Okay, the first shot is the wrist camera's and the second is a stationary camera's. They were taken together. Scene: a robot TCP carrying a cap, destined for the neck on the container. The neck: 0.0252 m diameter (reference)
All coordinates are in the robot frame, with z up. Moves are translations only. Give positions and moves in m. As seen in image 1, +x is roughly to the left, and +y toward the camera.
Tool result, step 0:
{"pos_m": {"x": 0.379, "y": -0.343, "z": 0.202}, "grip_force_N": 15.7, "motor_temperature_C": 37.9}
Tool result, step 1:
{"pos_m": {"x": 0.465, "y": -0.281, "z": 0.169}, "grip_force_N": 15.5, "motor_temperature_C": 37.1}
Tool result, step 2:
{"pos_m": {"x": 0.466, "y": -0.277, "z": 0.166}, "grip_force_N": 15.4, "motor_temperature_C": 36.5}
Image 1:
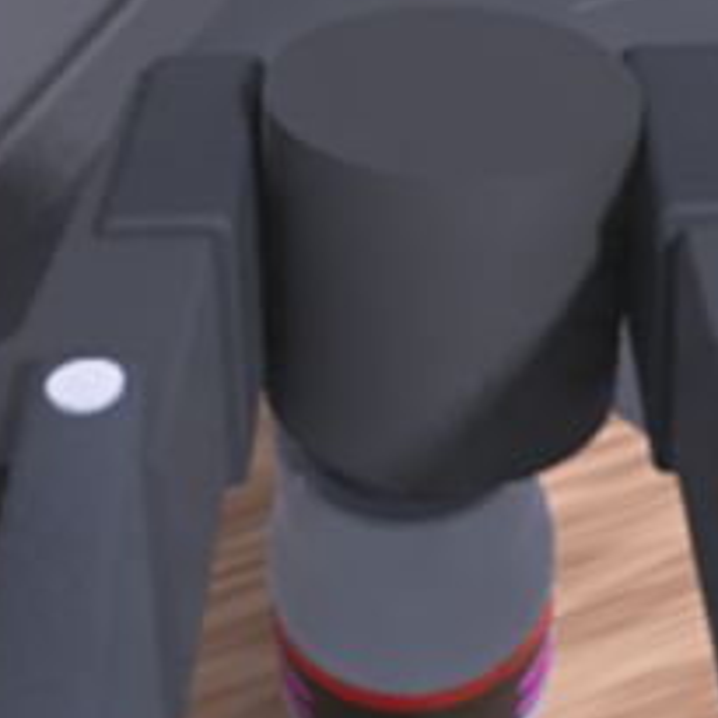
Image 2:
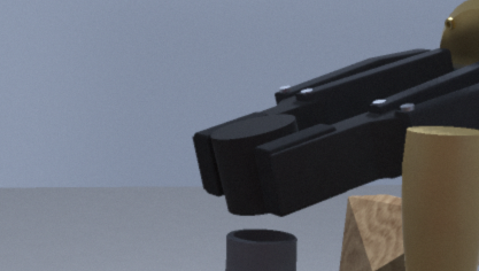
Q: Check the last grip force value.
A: 15.4 N
